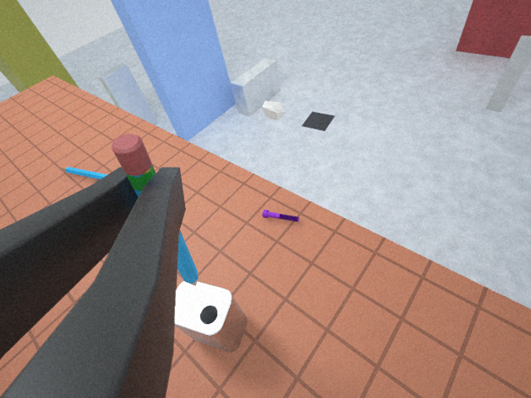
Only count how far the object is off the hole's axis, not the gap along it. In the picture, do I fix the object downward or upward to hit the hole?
Fix it downward in the picture.
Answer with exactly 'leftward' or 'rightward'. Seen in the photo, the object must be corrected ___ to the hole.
rightward
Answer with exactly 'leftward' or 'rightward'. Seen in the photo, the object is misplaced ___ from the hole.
leftward
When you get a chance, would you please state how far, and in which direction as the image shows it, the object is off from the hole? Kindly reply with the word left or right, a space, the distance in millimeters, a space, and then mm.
left 4 mm
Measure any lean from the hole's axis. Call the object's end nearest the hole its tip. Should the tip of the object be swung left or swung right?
It should be swung right.
